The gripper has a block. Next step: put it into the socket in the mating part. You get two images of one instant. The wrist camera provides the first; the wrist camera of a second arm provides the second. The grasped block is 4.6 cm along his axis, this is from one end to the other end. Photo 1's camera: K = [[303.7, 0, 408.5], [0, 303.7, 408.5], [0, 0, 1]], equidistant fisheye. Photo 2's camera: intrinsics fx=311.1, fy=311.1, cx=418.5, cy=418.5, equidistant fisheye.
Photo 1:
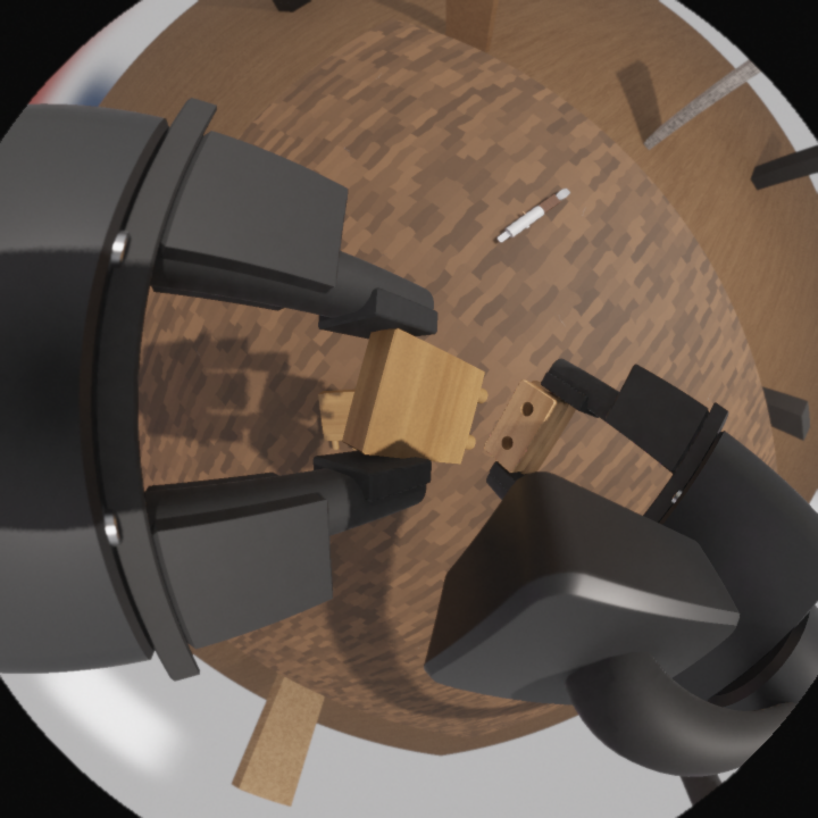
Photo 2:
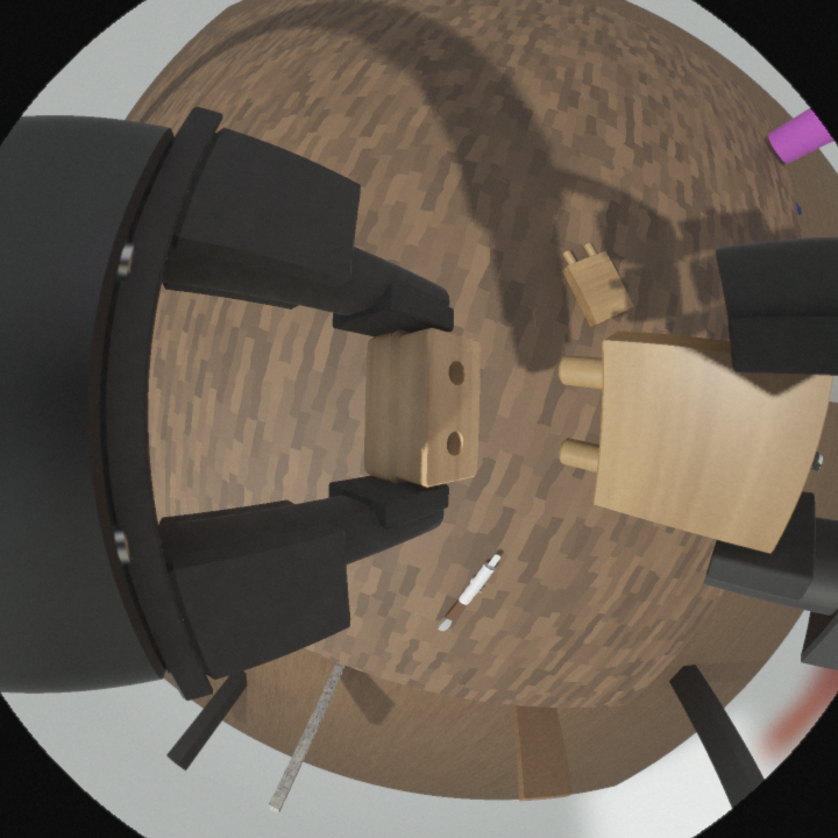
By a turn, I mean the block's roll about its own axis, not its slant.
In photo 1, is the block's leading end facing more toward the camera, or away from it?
Away
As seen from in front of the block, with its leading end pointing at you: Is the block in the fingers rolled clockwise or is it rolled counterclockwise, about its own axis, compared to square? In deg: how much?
7° counterclockwise
